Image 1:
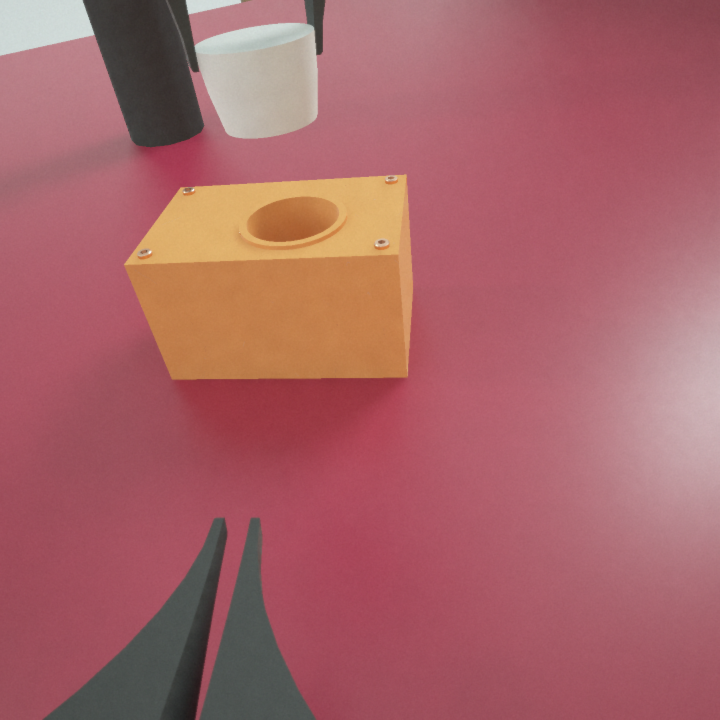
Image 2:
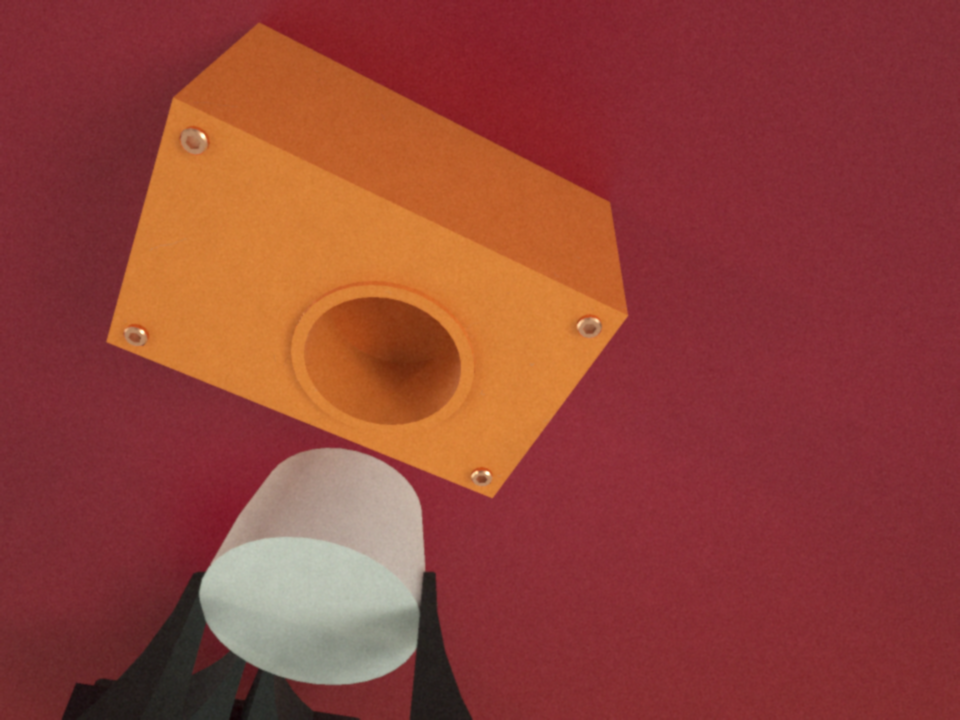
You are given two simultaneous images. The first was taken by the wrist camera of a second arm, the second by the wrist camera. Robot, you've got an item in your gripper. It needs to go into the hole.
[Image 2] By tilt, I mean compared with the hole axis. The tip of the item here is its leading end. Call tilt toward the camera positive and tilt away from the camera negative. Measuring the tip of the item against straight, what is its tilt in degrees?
-1.8°

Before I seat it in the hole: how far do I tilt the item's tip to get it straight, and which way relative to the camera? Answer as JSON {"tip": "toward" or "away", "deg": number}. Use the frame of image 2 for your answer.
{"tip": "toward", "deg": 1.8}

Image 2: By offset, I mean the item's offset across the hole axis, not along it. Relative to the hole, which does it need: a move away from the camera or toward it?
toward

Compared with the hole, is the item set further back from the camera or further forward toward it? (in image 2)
Further back

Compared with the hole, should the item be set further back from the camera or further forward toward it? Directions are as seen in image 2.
Further forward
